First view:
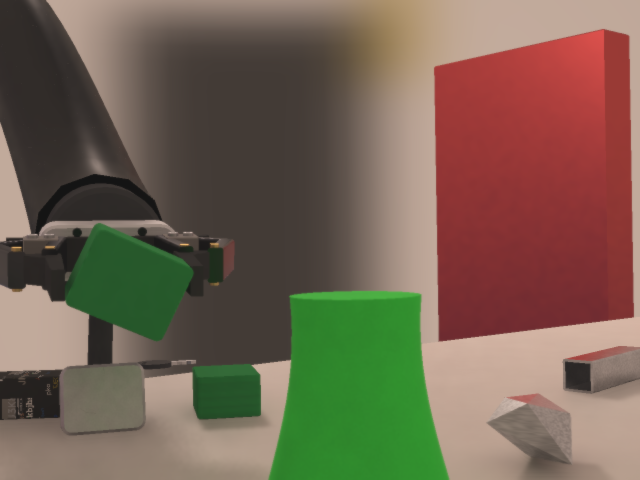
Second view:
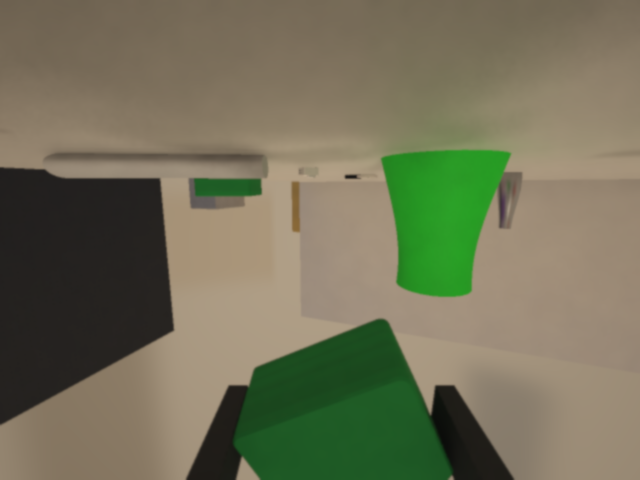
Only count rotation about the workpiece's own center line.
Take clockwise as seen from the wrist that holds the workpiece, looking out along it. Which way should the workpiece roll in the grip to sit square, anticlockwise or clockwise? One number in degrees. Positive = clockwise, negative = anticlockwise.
25
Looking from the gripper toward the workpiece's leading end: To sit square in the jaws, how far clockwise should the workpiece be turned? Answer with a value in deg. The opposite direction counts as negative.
25
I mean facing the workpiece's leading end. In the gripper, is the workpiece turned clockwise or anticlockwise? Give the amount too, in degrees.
25° clockwise
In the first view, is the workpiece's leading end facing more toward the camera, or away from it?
Toward
